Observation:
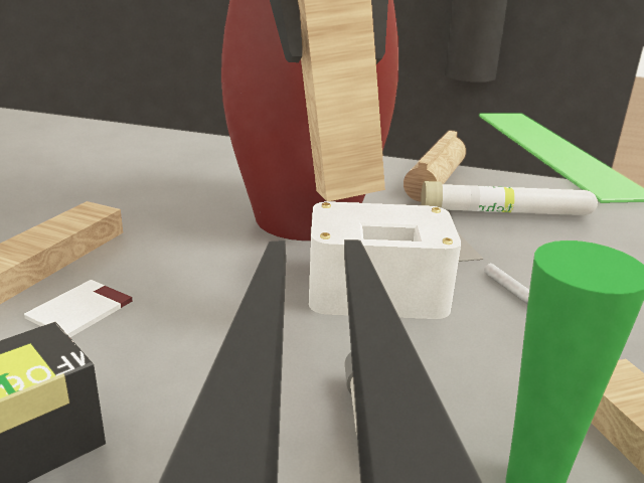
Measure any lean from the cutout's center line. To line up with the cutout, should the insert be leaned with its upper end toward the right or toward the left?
Its upper end should be leaned toward the right.

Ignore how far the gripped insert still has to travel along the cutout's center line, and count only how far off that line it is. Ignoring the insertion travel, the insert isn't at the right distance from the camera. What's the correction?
Move it farther from the camera.

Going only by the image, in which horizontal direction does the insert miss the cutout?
Leftward

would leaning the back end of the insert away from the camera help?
no

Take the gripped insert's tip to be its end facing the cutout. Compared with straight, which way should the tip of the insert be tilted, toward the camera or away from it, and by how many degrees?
Away from the camera, 2°

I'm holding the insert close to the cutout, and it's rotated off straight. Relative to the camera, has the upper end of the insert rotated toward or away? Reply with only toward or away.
away

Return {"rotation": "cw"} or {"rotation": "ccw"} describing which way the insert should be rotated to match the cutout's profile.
{"rotation": "cw"}
